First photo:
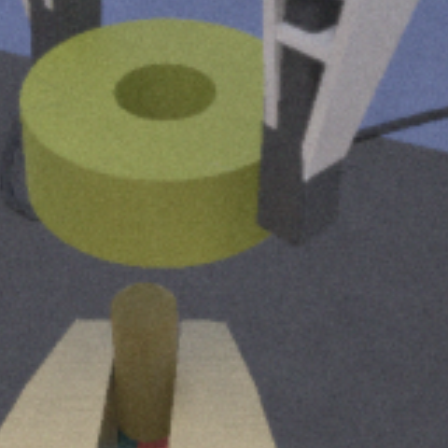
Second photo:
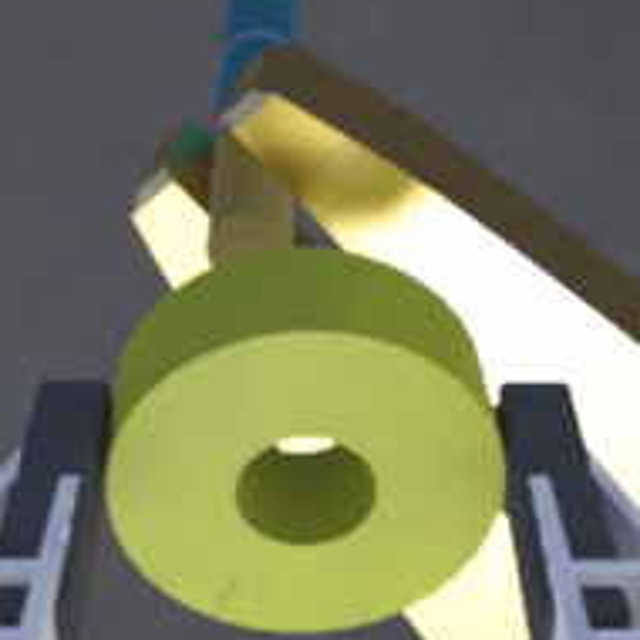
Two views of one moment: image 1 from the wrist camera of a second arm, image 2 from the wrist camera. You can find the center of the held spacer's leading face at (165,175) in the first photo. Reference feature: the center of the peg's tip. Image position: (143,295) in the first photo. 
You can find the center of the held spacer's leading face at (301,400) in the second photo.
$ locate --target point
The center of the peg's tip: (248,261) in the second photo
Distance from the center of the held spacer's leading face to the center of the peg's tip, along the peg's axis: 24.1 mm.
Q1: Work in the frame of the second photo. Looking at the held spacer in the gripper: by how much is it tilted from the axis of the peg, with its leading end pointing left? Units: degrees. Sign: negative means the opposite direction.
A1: 2

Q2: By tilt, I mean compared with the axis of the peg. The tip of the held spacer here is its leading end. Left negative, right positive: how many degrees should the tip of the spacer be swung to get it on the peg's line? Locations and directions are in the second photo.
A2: 2°

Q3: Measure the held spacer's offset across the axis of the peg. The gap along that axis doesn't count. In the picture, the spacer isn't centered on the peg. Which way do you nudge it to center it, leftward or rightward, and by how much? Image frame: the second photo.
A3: Leftward, 6 mm

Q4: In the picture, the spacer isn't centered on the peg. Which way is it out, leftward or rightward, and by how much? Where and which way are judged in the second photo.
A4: Rightward, 6 mm
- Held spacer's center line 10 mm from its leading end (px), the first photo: (165,111)
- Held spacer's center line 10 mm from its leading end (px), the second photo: (304,470)
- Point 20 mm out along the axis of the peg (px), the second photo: (241,373)
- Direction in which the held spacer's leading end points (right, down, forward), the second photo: [-0.03, -0.58, 0.81]
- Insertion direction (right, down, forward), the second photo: [0.01, -0.58, 0.81]
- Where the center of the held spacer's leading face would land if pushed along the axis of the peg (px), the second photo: (301,261)
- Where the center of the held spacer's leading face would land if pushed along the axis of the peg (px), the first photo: (170,315)

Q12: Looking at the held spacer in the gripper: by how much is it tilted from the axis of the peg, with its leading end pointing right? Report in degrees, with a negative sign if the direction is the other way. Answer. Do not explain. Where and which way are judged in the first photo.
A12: -1
